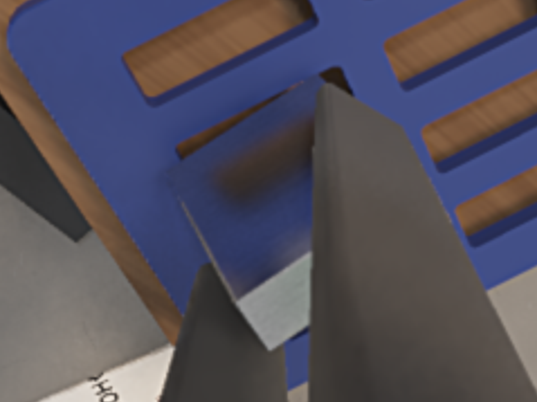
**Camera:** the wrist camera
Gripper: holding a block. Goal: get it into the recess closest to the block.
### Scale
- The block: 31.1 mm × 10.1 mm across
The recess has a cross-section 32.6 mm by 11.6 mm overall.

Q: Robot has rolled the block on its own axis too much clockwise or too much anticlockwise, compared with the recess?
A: anticlockwise

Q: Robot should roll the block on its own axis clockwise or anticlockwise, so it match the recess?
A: clockwise

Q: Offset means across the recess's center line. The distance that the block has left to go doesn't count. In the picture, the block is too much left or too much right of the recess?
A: Too much left

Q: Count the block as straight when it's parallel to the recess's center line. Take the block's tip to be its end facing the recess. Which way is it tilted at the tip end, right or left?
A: left

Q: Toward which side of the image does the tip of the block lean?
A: Left

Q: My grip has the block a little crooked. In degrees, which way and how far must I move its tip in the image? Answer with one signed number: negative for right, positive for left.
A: -9°

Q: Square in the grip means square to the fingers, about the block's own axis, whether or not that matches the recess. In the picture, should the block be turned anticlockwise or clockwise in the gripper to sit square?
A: anticlockwise

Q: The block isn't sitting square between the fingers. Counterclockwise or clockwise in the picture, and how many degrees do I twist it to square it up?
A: Counterclockwise, 31°

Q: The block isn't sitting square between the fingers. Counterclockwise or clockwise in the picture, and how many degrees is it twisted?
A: Clockwise, 31°
